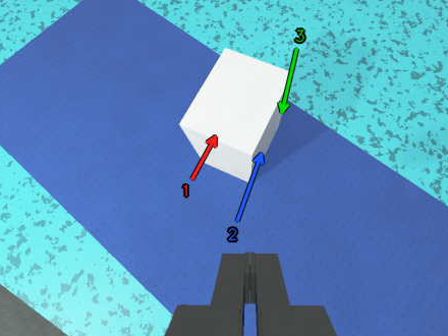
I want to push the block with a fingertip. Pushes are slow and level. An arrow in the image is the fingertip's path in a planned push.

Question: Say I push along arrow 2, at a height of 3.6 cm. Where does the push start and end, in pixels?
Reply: From [237, 220] to [261, 154]

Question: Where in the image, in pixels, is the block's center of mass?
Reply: [240, 125]

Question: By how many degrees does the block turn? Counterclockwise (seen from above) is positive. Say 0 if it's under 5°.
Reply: 18
